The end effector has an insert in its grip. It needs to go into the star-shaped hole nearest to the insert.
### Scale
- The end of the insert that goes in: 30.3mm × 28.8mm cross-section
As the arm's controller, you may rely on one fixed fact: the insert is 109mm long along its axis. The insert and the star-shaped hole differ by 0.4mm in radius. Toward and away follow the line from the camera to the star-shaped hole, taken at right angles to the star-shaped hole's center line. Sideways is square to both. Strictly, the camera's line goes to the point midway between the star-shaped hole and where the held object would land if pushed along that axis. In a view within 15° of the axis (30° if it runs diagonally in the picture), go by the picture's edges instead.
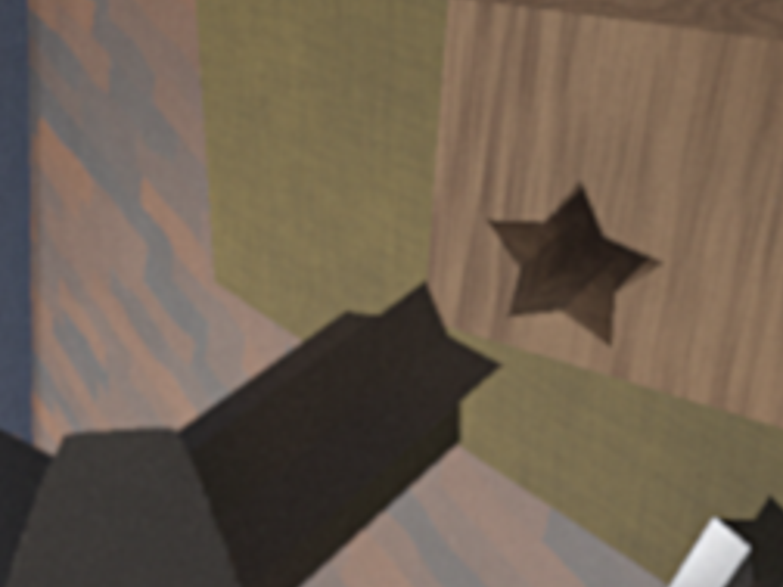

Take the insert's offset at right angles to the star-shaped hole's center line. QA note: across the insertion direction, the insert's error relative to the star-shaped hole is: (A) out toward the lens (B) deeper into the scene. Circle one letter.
B
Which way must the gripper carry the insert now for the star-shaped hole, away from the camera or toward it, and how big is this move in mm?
Toward the camera, 14.3 mm.
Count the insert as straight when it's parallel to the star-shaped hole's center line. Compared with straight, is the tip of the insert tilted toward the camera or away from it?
The tip is tilted 2° toward the camera.
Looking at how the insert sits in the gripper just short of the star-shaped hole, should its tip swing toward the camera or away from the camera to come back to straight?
Its tip should swing 2° away from the camera.
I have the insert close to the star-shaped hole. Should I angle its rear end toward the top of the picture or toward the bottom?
Bottom
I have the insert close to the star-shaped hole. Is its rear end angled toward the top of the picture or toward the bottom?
Top
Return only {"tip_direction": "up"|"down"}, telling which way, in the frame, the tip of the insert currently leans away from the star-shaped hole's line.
{"tip_direction": "down"}
